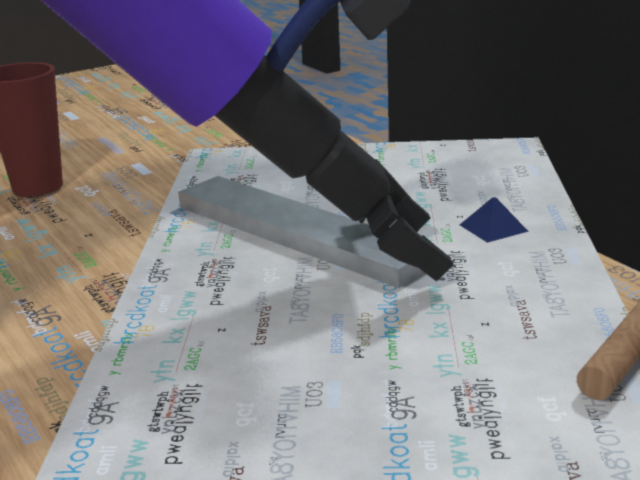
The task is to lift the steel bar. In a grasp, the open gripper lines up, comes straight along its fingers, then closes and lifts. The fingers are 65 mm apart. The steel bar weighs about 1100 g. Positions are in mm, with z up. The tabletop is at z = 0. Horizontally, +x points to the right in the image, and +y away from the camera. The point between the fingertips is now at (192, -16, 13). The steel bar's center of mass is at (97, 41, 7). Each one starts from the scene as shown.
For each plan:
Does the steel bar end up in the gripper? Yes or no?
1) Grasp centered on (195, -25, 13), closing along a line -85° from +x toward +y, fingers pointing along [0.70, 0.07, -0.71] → No
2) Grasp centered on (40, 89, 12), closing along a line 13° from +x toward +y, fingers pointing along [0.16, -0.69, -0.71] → No
